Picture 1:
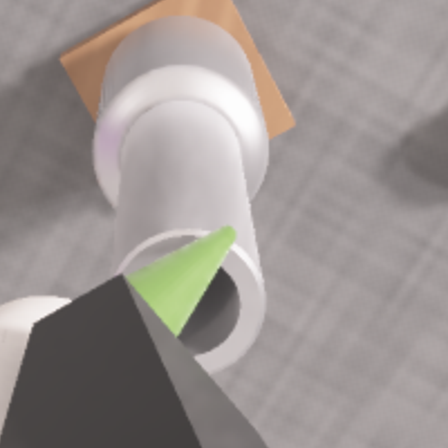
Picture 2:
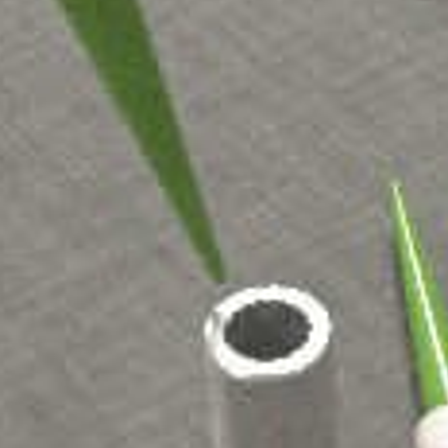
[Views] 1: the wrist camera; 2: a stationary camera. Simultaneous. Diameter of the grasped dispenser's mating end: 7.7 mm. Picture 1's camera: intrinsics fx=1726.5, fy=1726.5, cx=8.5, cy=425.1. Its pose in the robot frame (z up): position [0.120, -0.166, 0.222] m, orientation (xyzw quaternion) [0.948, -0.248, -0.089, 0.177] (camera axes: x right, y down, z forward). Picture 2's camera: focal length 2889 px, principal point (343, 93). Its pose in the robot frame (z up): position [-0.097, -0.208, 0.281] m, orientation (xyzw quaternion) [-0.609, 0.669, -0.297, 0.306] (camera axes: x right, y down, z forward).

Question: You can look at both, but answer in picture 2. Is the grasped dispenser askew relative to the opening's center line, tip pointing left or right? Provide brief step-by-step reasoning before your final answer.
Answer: Tip at (219, 278)
30 mm back along its center line: (131, 75)
If it were straight, that would be at (194, 32)
The difference has a component of 66.4 px left
At about 11.25 px/mm, that's 66.4 / 11.25 = 5.9 mm
Its rear end leans asin(5.9 / 30) = 11° that way, so its tip points right
So: Right
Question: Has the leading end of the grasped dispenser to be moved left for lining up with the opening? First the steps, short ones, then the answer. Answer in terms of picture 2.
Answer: Tip at (219, 278), opening at (267, 330)
Gap along the axis ≈ 1.8 mm
Pushed straight in, it lands at (221, 292)
Its miss has a component of 42.5 px left
Scale that way ≈ 10.44 px/mm
Offset = 42.5 / 10.44 = 4.1 mm
So: No
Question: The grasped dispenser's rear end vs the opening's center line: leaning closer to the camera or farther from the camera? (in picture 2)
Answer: Closer
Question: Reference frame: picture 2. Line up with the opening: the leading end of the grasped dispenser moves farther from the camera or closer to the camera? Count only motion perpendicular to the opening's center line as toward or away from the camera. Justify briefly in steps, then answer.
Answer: Picture 2: tip at (219, 278), opening at (267, 330)
Picture 1: tip at (226, 235), opening at (186, 306)
Let g be the gap along the axis, d the offset away from picture 2's camera, and s the offset to the right in picture 2
s ≈ -4.1 mm
In picture 2 it looks 5.3 mm out along the axis: 0.72 g + 0.7 d + 0.01 s = 5.3
In picture 1 it looks 3.3 mm across the axis (right is positive): 0.89 d + 0.45 s = 3.3
Solving: g = 1.8 mm, d = 5.8 mm
So: Closer
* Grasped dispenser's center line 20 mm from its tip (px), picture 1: (172, 286)
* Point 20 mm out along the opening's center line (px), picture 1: (190, 397)
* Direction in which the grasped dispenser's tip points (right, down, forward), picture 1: [0.30, -0.27, 0.91]
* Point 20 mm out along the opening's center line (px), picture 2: (253, 170)
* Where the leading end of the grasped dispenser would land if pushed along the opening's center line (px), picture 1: (226, 228)
